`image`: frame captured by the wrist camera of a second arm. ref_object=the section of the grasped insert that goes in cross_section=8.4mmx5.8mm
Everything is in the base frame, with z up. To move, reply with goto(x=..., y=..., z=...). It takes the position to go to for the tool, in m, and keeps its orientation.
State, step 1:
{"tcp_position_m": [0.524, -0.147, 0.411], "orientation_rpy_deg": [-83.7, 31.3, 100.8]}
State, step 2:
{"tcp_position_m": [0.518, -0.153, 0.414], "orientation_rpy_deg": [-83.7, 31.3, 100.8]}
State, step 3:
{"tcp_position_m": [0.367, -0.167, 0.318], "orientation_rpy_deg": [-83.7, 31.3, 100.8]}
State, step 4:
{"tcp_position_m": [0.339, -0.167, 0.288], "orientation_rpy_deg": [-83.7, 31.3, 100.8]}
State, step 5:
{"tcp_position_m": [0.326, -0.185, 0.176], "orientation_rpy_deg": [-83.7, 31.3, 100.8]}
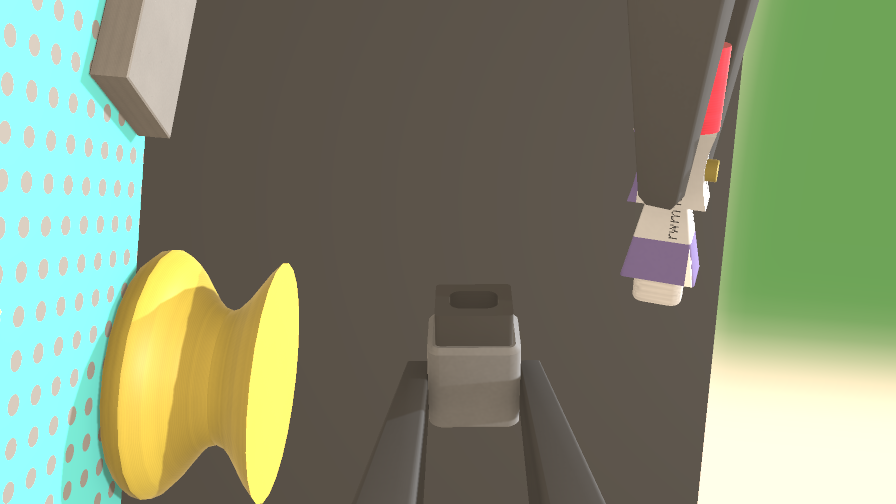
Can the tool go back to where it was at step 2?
goto(x=0.518, y=-0.153, z=0.414)
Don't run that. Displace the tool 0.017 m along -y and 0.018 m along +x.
goto(x=0.344, y=-0.202, z=0.176)
